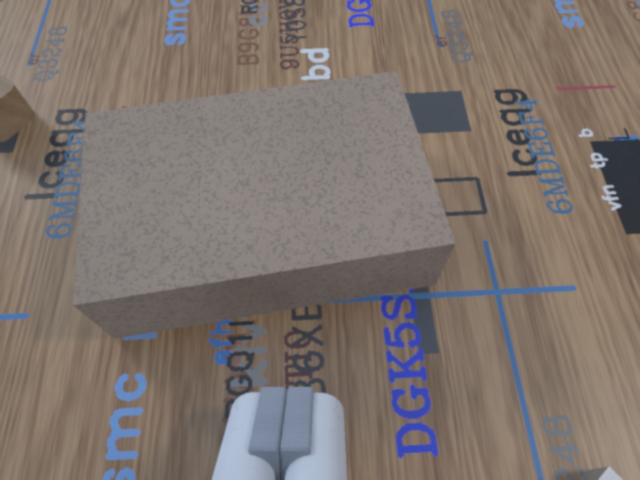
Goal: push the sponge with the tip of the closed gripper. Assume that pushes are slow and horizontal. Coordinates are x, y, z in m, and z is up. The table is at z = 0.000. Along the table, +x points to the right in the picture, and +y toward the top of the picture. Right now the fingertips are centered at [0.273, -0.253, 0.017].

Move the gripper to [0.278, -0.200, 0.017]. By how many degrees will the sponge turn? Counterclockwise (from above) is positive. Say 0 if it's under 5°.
11
